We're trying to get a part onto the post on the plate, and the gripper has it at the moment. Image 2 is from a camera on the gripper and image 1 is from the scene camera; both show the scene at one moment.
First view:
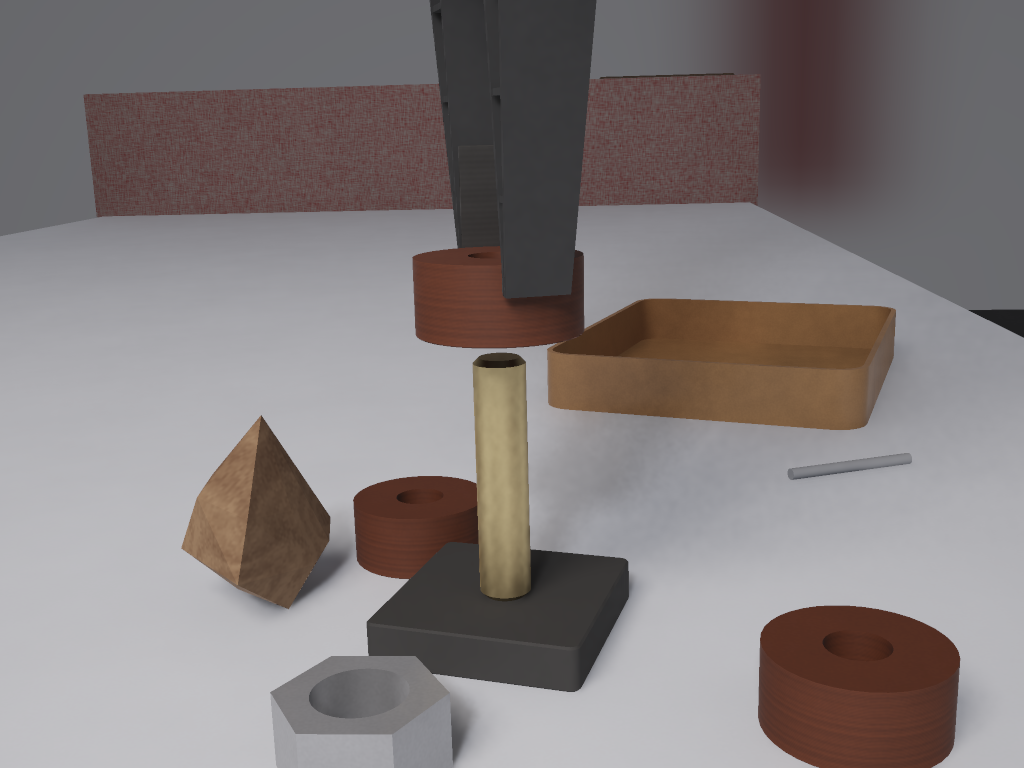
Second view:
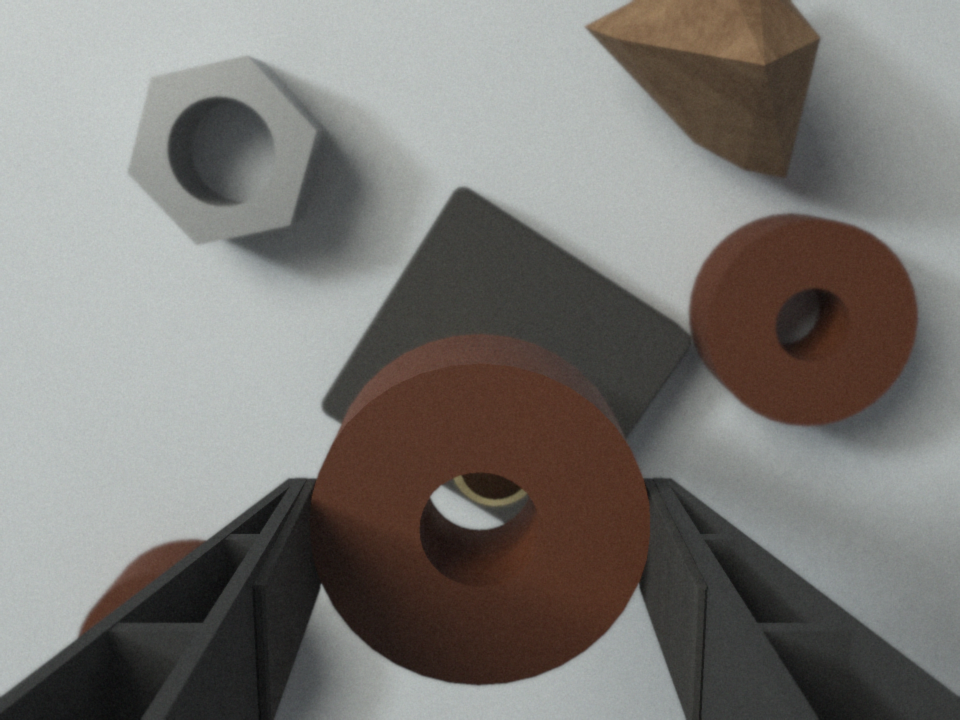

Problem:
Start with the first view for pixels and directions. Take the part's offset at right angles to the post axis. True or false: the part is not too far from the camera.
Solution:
True
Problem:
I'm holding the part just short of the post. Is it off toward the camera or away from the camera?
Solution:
It's off toward the camera.
